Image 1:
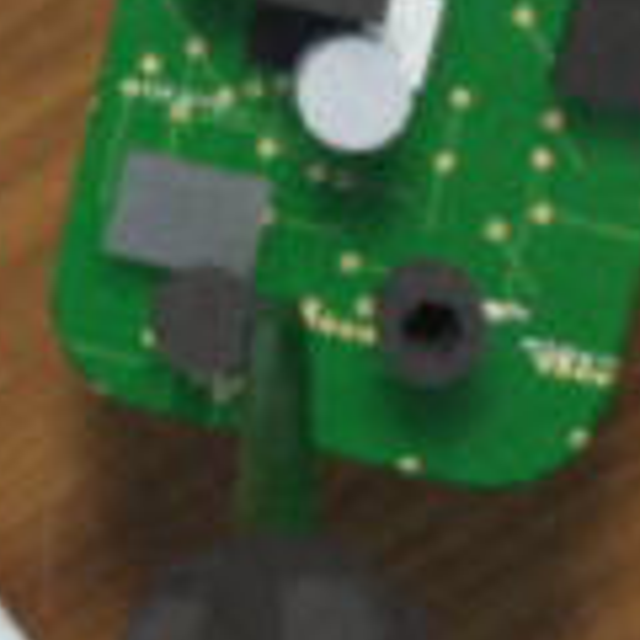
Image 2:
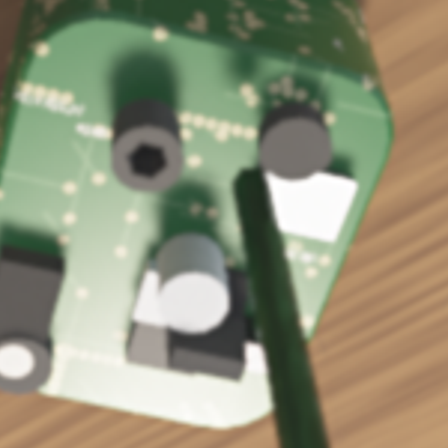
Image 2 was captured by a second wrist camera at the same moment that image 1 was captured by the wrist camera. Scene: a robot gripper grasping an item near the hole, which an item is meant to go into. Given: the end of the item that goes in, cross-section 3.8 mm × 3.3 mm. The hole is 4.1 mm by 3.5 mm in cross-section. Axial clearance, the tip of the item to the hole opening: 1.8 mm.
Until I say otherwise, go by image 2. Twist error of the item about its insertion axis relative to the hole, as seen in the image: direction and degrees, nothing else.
counterclockwise 17°

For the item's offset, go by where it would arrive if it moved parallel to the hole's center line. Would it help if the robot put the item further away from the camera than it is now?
No

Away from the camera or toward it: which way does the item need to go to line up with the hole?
toward

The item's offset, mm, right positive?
9.3 mm

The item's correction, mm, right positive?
-9.3 mm
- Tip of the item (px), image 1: x=277, y=319
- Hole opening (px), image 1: x=431, y=329
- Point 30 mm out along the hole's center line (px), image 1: x=477, y=446
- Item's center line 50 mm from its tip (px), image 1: x=275, y=551
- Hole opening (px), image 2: x=147, y=160
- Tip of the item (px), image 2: x=250, y=181
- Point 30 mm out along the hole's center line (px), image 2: x=155, y=355
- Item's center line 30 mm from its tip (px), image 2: x=290, y=378
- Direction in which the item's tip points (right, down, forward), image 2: [-0.04, -0.63, 0.78]
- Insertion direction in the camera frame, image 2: [-0.01, -0.64, 0.77]
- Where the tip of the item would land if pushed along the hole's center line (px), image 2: x=249, y=171
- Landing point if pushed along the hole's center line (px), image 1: x=276, y=313
